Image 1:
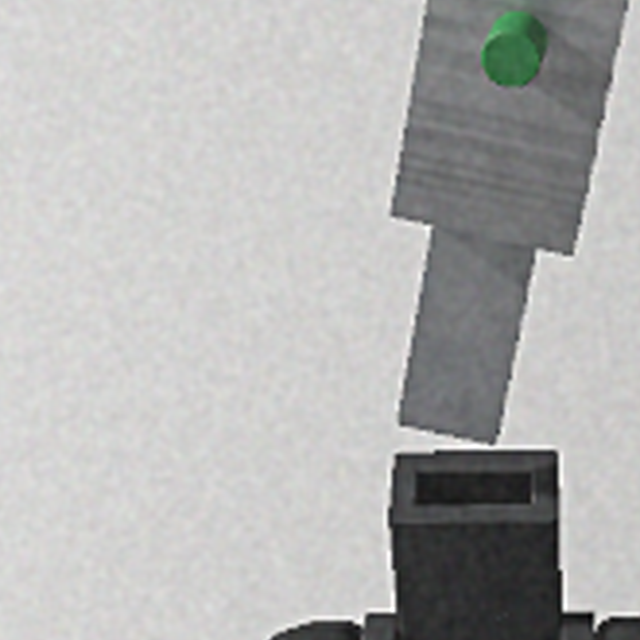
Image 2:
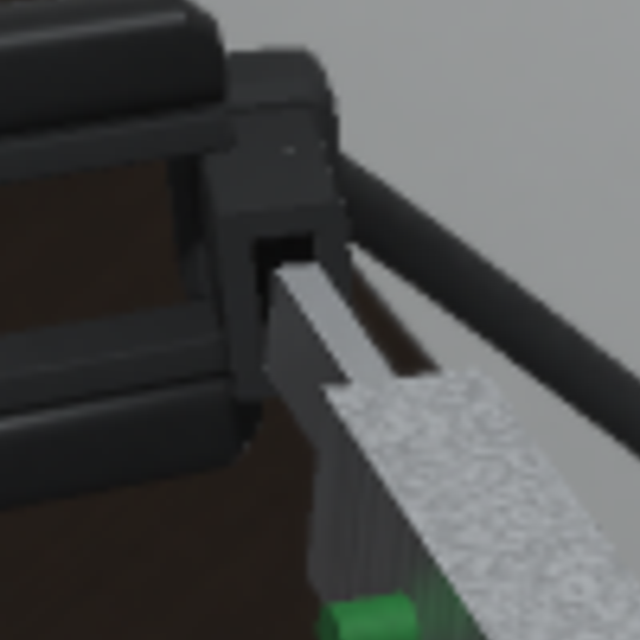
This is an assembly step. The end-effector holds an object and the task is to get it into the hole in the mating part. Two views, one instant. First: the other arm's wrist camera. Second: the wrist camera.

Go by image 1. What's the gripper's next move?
Tilt the object's tail end 12.8° to the left and 11.9° nearer to the camera, pivoting on its tip. Roll it 7.0° anticlockwise, as seen from its tail end. Shift the object 1 mm to the right. Then slide it straight in.
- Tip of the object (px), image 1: (448, 427)
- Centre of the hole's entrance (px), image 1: (474, 485)
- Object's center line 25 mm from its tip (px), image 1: (520, 54)
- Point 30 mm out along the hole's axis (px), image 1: (452, 90)
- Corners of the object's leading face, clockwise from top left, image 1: (402, 408), (500, 430), (495, 447), (395, 425)
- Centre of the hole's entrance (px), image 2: (289, 302)
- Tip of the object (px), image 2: (289, 315)
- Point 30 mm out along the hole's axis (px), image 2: (356, 539)
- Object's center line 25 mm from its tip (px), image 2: (470, 587)
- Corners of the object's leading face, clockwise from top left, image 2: (272, 265), (315, 260), (306, 364), (264, 370)
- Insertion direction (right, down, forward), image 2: [-0.30, -0.37, 0.88]
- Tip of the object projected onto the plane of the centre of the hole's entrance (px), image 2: (279, 279)
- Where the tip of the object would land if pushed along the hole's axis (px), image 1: (452, 490)
